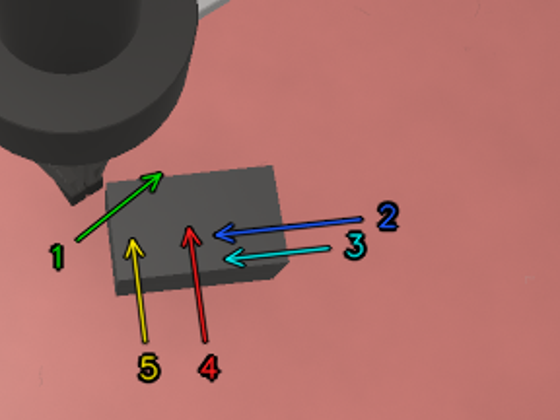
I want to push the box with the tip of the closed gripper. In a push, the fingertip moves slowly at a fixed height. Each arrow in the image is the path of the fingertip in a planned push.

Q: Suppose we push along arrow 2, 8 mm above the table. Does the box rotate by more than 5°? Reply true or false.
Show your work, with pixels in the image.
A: The push goes from [360, 219] to [216, 235].
In the image, it goes mostly left.
The center of mass is at [192, 232]. Projected to the push's height, it's at [190, 237].
The push's line passes through the center of mass.
Pushing left, through the center of mass, slides it with almost no turn.
Answer: false
